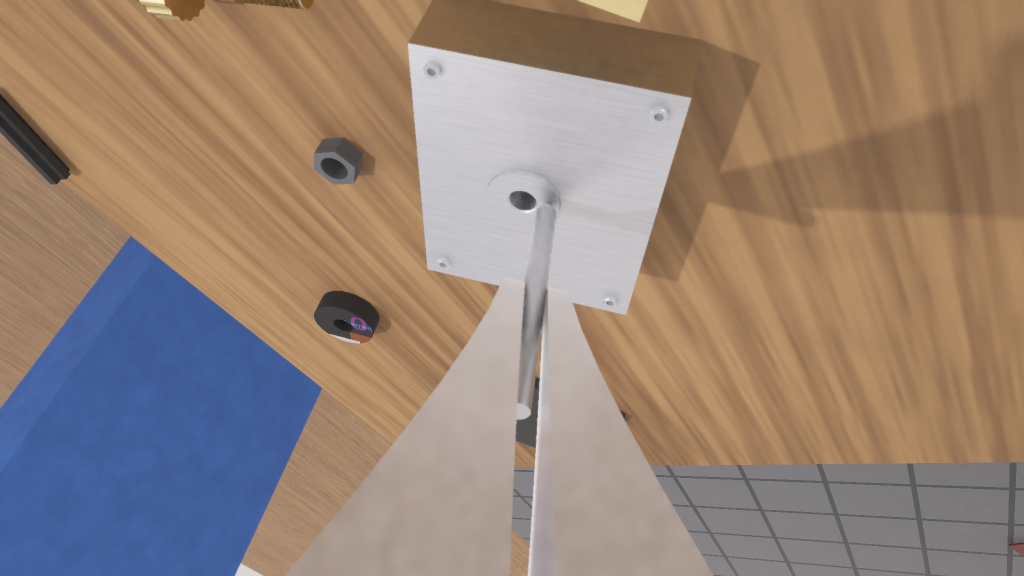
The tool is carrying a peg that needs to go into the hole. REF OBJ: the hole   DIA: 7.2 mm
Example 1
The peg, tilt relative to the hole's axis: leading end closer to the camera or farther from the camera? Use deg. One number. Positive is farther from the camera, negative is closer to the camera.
10
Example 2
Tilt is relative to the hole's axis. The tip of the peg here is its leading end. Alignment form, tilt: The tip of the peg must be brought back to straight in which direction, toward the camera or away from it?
The tip must be brought back 10° toward the camera.
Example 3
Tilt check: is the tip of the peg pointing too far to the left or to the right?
left
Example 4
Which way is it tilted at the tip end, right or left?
left
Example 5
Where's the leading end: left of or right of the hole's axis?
right
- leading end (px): (547, 205)
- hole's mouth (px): (522, 201)
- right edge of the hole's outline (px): (535, 206)
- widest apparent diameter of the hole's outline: 28 px
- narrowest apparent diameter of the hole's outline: 19 px
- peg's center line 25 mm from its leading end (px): (537, 272)
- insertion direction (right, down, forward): [0.25, -0.78, 0.58]
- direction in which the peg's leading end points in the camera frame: [0.13, -0.70, 0.71]
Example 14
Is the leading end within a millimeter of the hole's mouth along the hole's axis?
yes
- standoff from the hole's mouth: 0.3 mm
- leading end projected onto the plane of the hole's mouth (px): (547, 205)
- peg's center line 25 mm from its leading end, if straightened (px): (524, 281)
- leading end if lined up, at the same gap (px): (522, 202)
